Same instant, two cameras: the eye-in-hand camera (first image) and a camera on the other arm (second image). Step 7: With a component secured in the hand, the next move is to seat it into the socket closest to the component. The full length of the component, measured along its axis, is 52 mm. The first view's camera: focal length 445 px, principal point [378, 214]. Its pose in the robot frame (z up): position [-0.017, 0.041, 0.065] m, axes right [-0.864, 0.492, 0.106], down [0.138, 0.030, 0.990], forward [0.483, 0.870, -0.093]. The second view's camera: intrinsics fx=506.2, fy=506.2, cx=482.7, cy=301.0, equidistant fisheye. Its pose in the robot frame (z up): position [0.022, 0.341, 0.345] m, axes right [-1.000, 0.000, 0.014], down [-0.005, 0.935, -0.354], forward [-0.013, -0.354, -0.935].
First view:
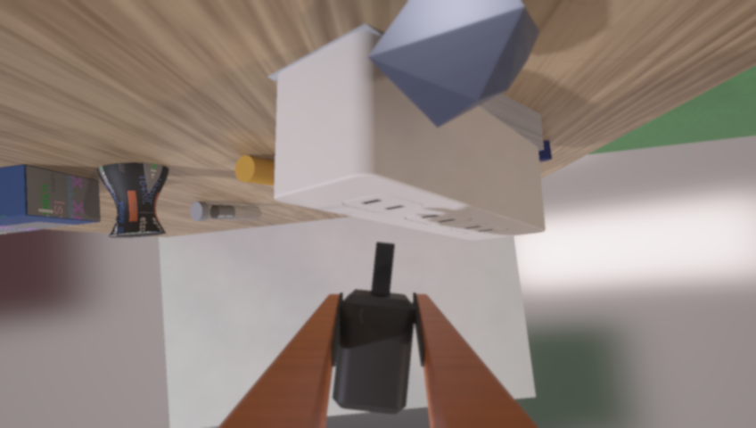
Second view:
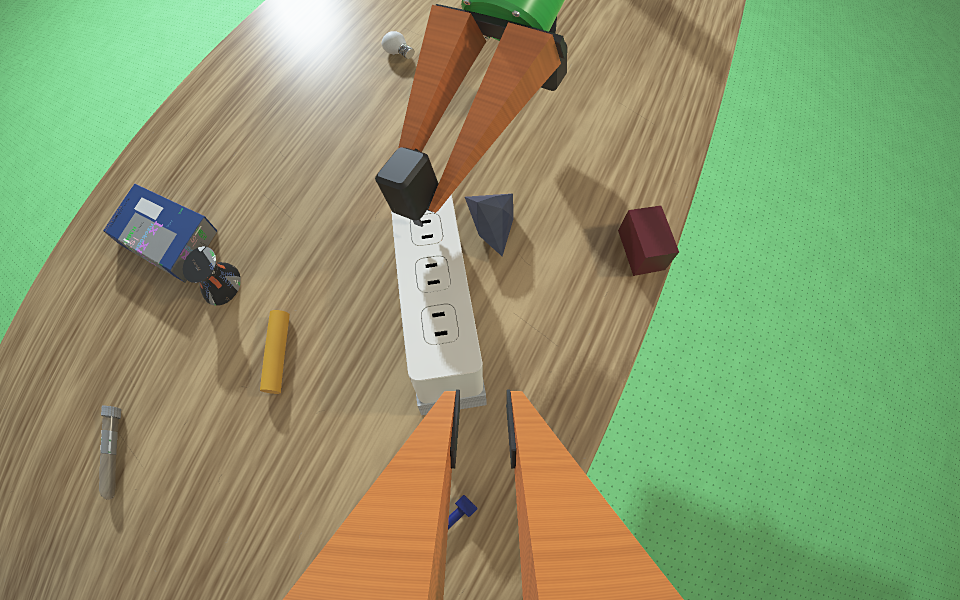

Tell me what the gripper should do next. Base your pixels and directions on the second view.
Tilt the component's tail end 9.3° to the right, pivoting on its tip. Twist it 39.8° anticlockwise, as seen from its tail end. Shift the component 0.8 mm further from the camera. Then slide it straight in.
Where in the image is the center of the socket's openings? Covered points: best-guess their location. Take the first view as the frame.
[383, 204]
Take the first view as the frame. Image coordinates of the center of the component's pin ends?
[385, 243]
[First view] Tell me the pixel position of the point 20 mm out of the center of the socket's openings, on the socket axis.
[384, 262]
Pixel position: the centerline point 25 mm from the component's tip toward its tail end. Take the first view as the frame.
[377, 316]
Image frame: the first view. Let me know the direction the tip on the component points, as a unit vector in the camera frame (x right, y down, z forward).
[0.11, -0.99, 0.09]
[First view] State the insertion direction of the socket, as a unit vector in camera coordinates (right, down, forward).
[-0.02, -0.98, 0.20]
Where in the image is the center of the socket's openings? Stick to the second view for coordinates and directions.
[426, 229]
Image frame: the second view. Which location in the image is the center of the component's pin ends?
[424, 217]
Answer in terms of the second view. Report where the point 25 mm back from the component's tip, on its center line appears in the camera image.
[413, 194]
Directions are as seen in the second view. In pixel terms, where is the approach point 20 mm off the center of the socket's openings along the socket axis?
[423, 210]
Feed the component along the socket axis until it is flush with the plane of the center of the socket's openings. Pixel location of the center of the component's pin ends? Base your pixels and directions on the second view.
[426, 230]
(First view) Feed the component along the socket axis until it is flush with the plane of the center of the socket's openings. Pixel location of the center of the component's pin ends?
[384, 205]
